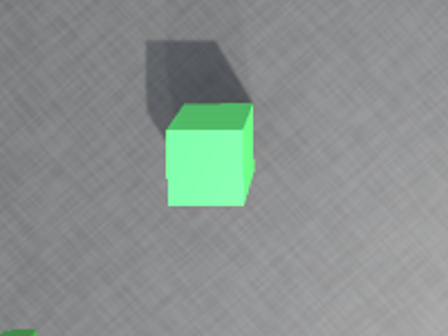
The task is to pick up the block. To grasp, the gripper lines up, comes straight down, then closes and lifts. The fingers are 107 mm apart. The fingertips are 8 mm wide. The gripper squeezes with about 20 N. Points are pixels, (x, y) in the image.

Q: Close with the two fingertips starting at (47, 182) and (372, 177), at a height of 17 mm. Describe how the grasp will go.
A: It's held firmly, and lifts cleanly.
